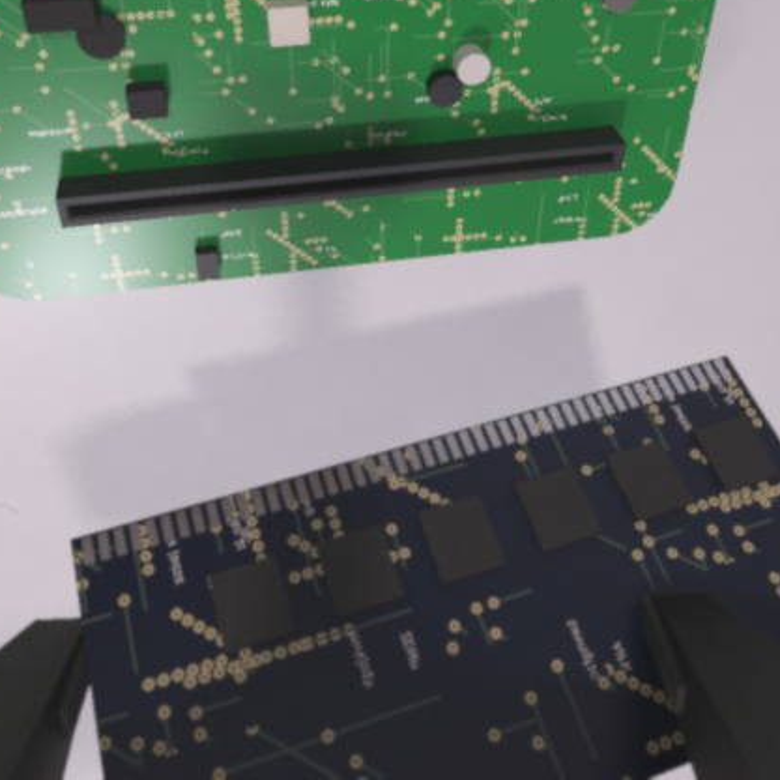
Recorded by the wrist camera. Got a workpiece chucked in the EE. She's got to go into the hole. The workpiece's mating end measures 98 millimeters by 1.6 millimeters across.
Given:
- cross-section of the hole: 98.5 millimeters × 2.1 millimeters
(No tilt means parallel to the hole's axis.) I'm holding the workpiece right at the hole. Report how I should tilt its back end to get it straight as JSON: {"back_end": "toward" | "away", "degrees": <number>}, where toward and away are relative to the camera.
{"back_end": "toward", "degrees": 18}

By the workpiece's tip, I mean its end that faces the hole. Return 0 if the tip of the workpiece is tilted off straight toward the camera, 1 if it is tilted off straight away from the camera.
0

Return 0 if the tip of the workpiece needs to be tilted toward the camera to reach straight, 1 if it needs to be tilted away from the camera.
1

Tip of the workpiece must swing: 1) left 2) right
2

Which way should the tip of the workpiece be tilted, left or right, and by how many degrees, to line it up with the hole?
Right, 5 degrees

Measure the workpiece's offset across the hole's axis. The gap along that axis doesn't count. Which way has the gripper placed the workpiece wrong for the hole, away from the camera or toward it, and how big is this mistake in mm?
Away from the camera, 10.4 mm.
